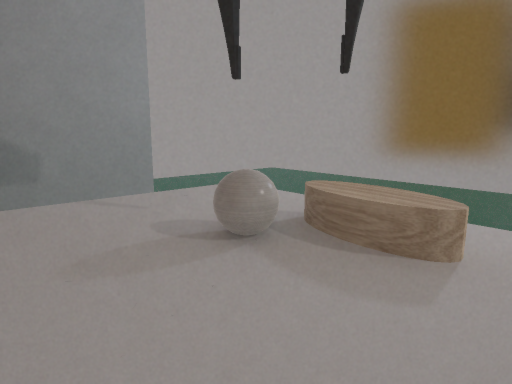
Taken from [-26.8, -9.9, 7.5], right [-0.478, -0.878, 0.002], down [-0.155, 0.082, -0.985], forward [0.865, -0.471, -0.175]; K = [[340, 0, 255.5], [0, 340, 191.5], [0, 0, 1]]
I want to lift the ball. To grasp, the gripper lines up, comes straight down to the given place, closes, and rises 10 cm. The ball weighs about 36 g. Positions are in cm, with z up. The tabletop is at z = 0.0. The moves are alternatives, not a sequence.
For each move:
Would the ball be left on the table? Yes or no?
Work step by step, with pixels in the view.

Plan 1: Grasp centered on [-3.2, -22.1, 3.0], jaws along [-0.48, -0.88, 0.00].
Open fingertips: [198, 189] and [301, 190]
Their height above the table: 3.0 cm
Way in: clear.
The fingers overlap it by 1.1 cm from their tips.
They meet a corner or a slope.
That's too steep for friction to hold.
Answer: Yes

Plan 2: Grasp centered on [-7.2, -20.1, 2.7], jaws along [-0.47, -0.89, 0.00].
Open fingertips: [188, 204] and [310, 204]
Their height above the table: 2.7 cm
Way in: clear.
The fingers overlap it by 0.8 cm from their tips.
They only catch its edge, so the first finger pushes it aside.
Answer: Yes

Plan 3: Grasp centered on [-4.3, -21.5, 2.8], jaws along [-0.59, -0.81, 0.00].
Open fingertips: [197, 192] and [302, 195]
Their height above the table: 2.8 cm
Way in: clear.
The fingers overlap it by 1.9 cm from their tips.
Width at the pads: 4.5 cm
Once gripped, the pads press on it about 20° from head-on.
Weight: about 36 g
Center of mass: [246, 202], 0.9 cm horizontally from the middle of where it's gripped
The pads can hold that.
Answer: No
